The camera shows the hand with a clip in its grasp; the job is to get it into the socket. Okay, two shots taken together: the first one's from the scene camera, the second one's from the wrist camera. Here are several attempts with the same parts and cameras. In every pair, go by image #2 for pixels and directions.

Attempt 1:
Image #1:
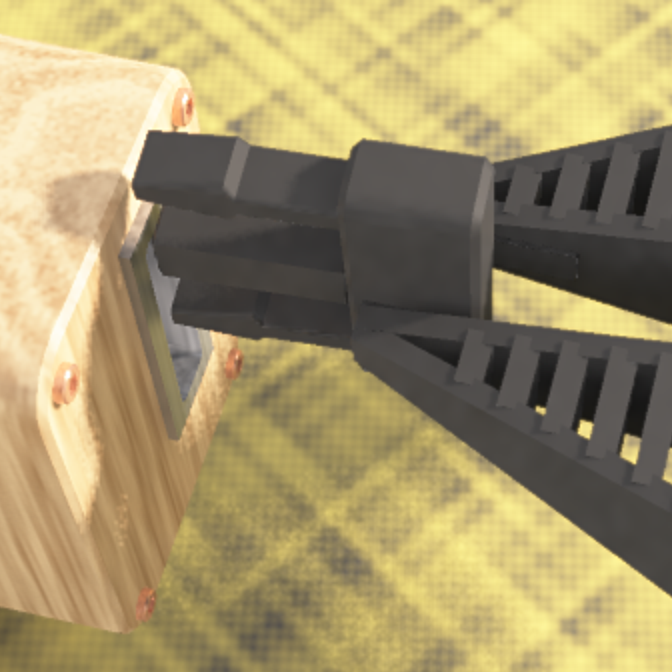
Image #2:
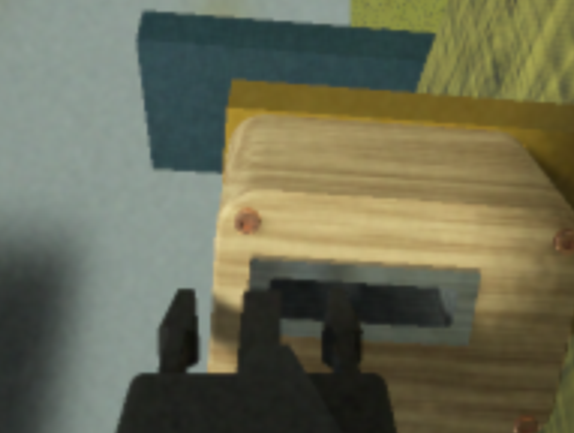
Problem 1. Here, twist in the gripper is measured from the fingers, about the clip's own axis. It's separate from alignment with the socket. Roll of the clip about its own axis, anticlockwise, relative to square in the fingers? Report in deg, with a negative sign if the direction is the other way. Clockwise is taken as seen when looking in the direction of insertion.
0.0

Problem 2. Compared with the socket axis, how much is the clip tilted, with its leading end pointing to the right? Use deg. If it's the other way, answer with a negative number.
-0.3

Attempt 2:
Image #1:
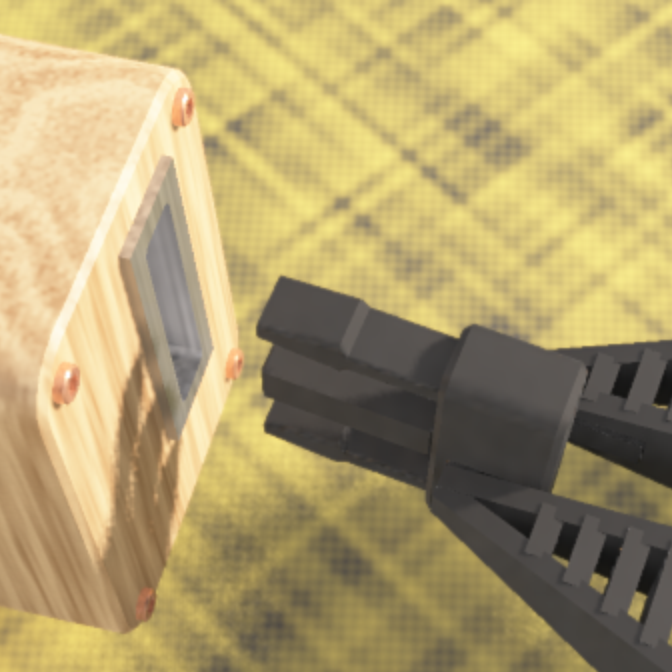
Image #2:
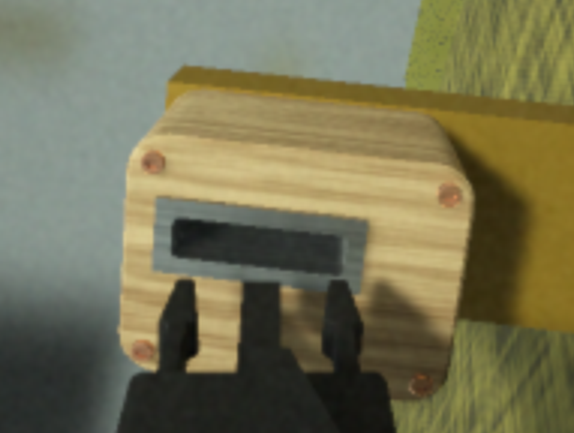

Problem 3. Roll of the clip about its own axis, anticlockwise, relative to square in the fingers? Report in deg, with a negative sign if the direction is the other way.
0.0

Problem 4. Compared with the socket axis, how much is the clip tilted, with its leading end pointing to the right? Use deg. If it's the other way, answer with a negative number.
-6.0

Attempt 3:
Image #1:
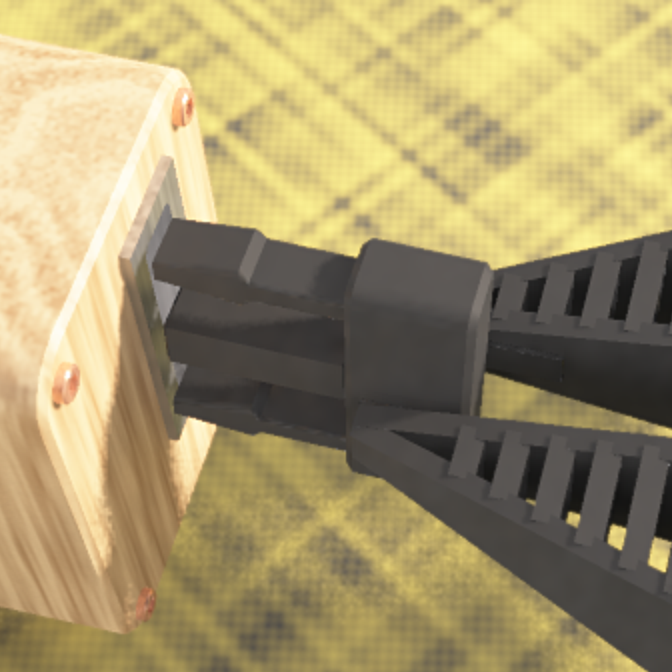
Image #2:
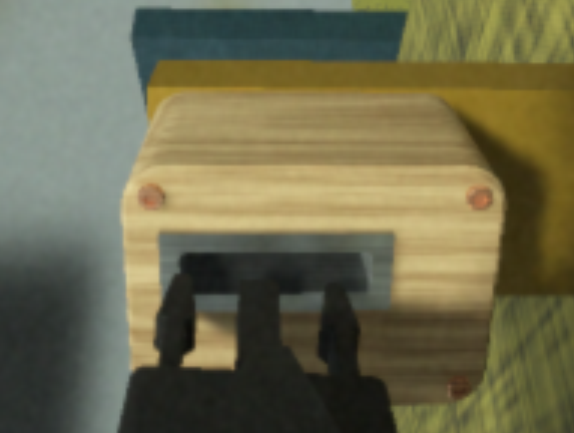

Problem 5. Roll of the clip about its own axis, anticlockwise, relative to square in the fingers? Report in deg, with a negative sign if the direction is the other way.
-5.1

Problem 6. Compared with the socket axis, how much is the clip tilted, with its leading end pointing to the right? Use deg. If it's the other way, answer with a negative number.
-1.2

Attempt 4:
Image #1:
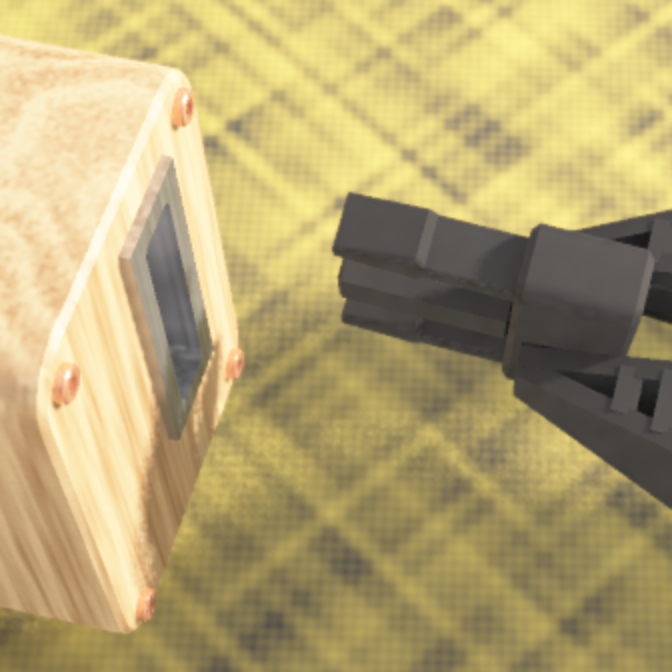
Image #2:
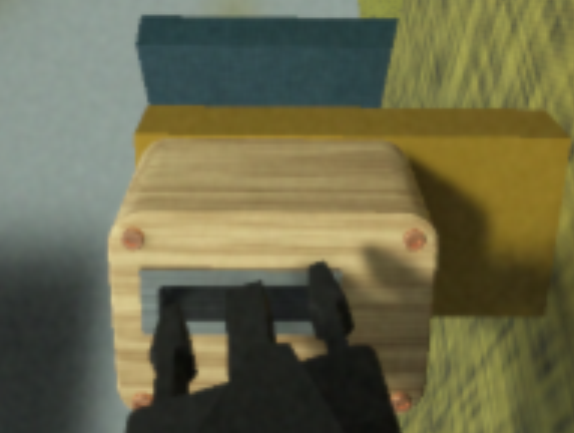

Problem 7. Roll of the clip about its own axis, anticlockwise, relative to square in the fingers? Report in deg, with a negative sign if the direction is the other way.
+15.5

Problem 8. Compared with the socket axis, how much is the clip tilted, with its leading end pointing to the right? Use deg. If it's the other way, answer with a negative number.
-5.0

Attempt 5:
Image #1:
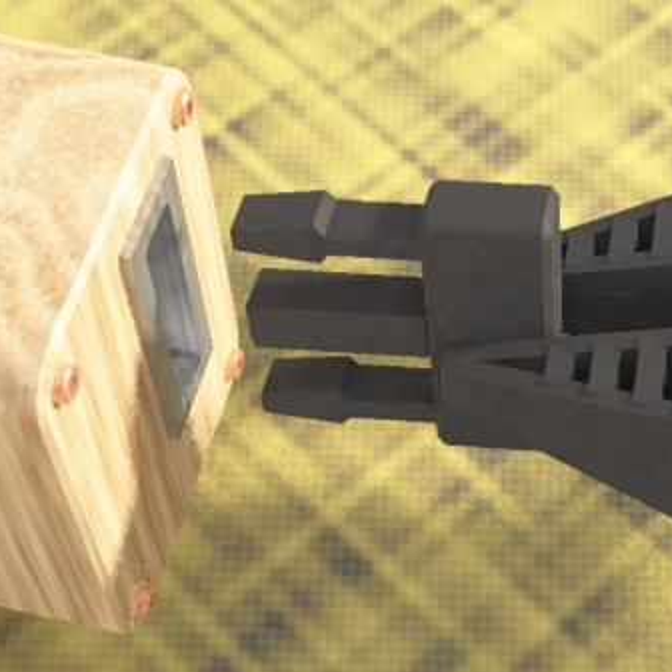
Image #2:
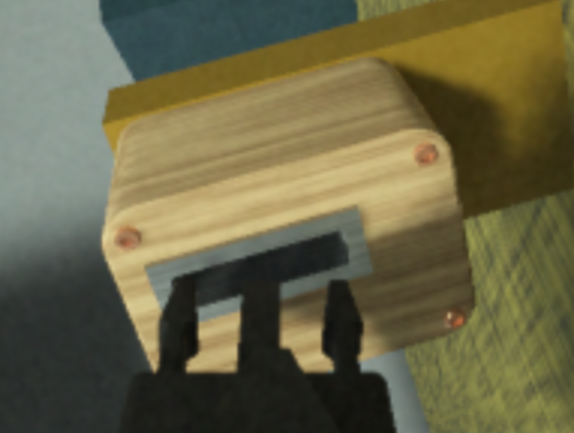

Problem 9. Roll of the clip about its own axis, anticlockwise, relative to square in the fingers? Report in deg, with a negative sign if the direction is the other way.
0.0

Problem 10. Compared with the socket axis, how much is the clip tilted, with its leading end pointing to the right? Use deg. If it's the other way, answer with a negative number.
+6.5

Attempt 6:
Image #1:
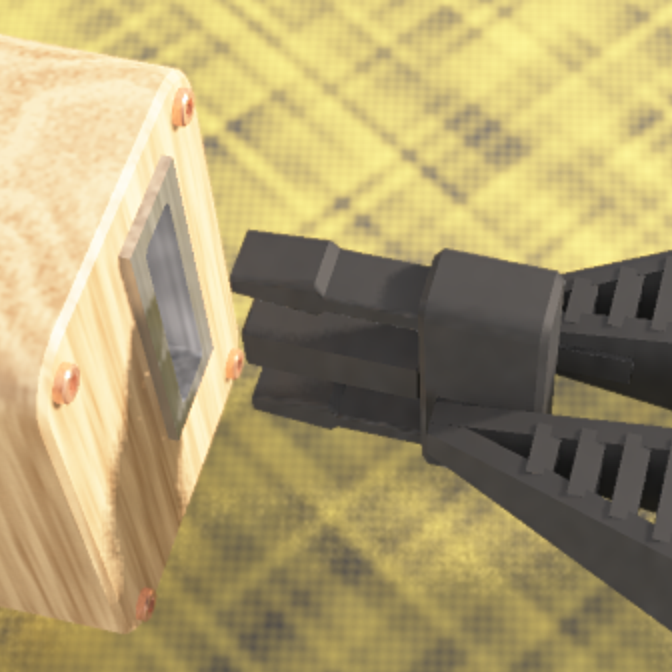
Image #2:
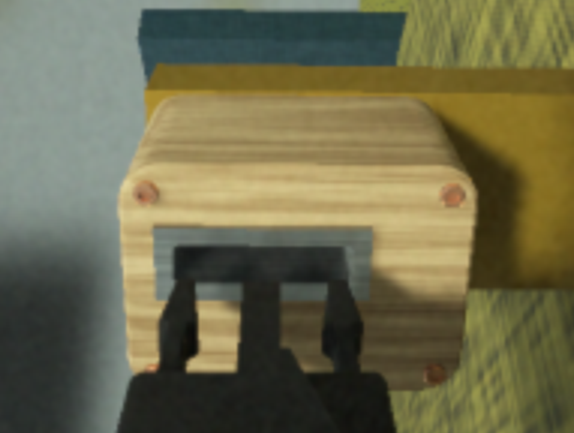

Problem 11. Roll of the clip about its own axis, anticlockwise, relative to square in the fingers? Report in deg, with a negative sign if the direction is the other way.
0.0

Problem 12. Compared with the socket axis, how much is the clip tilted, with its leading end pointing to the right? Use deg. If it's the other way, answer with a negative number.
0.0
